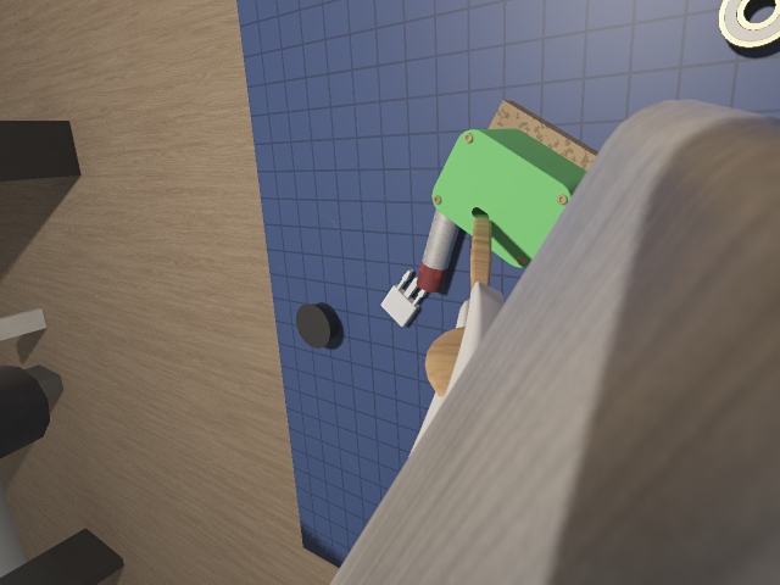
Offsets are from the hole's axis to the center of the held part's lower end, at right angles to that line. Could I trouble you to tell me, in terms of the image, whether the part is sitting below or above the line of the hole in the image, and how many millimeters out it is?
Below, 2.7 mm
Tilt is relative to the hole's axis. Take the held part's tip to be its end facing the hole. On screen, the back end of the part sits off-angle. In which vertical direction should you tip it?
Up
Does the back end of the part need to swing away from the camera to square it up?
Yes
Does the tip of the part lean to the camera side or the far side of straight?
It leans to the far side, by 22.0°.
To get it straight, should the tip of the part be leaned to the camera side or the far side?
Lean it 22.0° to the camera side.
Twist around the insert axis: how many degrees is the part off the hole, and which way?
20.2°, counterclockwise
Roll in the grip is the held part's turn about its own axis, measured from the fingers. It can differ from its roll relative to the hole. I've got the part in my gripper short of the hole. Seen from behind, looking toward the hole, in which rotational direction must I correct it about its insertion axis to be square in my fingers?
Clockwise
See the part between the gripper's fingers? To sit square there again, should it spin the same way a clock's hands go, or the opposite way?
It should spin the same way as a clock's hands, by 18.5°.
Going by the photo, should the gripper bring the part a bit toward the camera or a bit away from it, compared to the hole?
A bit away from the camera, 1.1 mm.
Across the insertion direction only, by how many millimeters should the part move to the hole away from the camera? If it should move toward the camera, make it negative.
+1.1 mm
